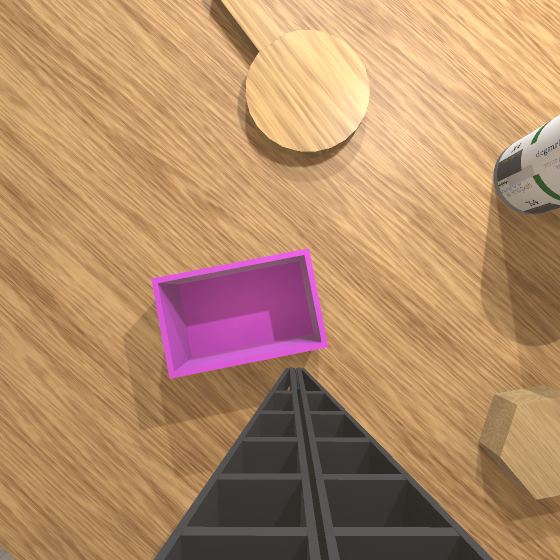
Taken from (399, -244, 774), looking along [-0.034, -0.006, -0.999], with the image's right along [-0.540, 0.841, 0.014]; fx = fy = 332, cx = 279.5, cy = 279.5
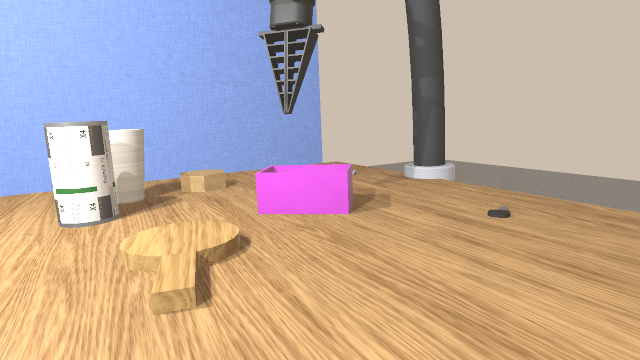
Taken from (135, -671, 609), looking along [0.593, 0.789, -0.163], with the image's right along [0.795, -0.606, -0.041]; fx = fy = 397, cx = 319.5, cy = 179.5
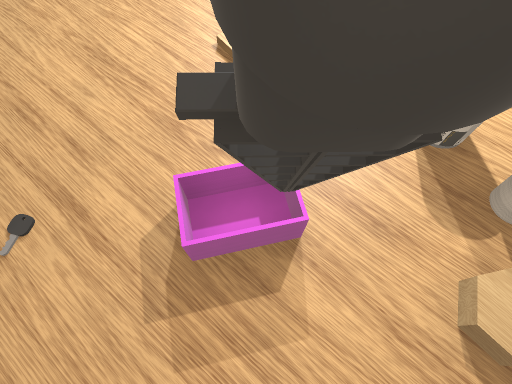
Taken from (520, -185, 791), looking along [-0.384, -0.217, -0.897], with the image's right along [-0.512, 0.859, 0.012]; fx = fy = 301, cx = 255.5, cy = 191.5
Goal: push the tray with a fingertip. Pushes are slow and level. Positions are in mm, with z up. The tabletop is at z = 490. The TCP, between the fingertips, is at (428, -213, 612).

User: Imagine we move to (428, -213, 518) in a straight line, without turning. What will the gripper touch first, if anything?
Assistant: The tray
